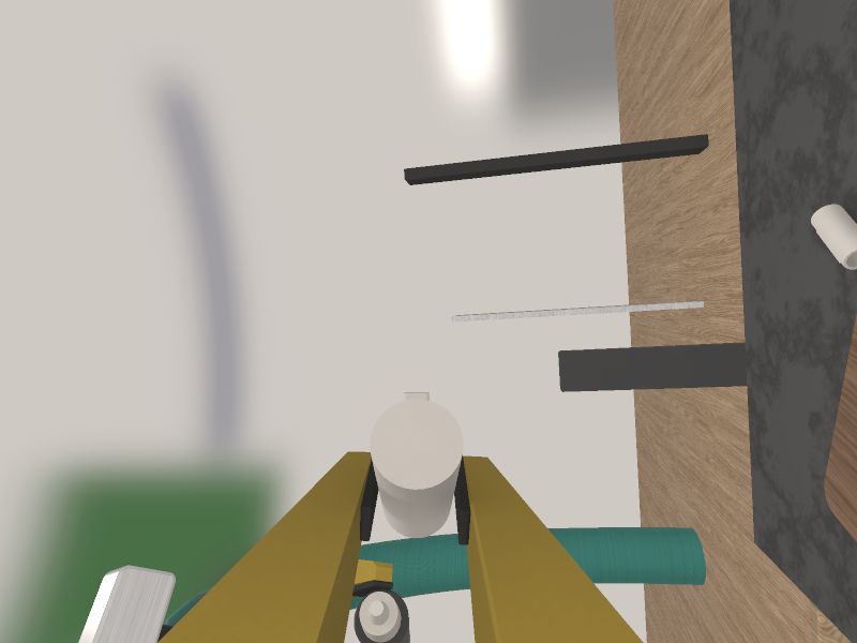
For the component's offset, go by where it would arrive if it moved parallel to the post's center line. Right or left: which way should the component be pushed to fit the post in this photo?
It should be pushed to the left.
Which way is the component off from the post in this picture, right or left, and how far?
Right, 10.8 mm
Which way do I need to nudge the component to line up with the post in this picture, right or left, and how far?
Left, 10.8 mm
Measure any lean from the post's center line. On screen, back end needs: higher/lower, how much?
Higher, 2.1°
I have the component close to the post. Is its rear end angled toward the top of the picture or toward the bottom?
Bottom
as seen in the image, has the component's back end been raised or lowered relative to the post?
it's been lowered.
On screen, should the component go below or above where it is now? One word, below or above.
below
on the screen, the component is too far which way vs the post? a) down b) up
b
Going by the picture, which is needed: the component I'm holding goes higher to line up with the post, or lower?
lower
